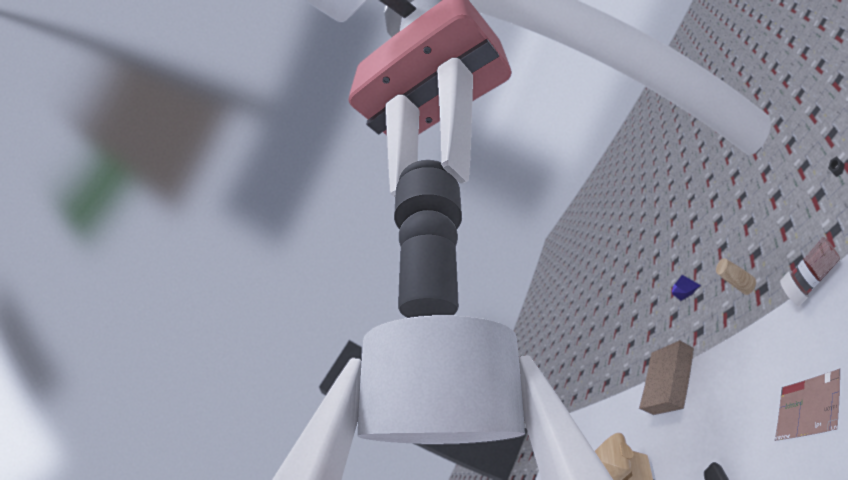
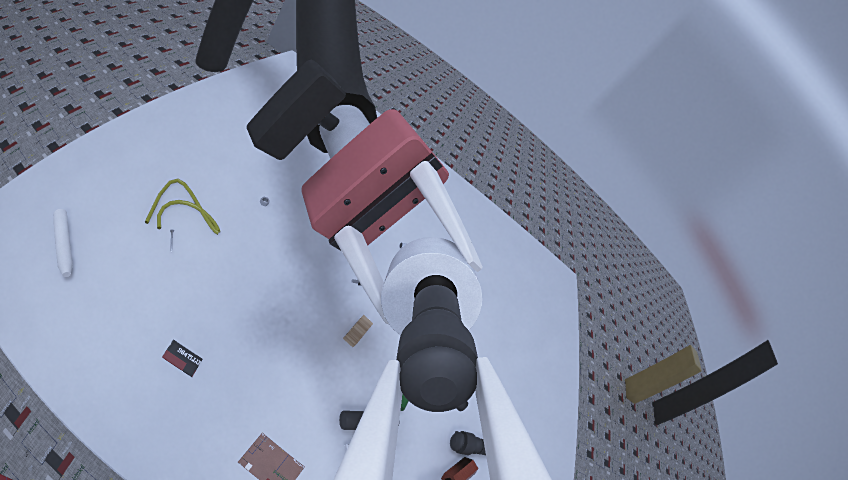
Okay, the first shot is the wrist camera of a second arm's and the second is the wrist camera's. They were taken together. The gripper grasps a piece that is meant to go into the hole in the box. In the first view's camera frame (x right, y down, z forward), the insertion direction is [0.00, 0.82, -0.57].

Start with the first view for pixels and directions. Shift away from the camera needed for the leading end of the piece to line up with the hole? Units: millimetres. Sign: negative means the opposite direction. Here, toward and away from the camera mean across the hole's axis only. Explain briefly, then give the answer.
The first view: tip at [428, 310], hole at [428, 343]
The second view: tip at [436, 305], hole at [435, 295]
Let g be the gap along the axis, d the offset away from the first view's camera, and s the offset to the right in the first view
s ≈ 0.0 mm
In the first view it looks 12.6 mm out along the axis: 0.95 g - 0.32 d = 12.6
In the second view it looks 5.2 mm out along the axis: 0.39 g + 0.72 d + 0.58 s = 5.2
Solving: g = 13.3 mm, d = 0.0 mm
Final answer: 0.0
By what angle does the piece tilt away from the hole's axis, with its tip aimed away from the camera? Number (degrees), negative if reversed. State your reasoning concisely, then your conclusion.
Tip at [428, 310]
50 mm back along its center line: [428, 208]
If it were straight, that would be at [428, 208]
The difference has a component of 0.0 px farther from the camera
At about 1.4 px/mm, that's 0.0 / 1.4 = 0.0 mm
Its rear end leans asin(0.0 / 50) = 0° that way
Final answer: 0
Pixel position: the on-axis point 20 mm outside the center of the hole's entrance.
[428, 294]
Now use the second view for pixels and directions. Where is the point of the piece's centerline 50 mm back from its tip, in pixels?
[437, 357]
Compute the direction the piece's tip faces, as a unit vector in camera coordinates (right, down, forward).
[0.02, -0.25, 0.97]
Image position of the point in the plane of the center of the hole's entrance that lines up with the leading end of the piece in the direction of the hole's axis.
[435, 295]
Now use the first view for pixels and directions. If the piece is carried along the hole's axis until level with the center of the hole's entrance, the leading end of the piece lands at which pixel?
[428, 343]
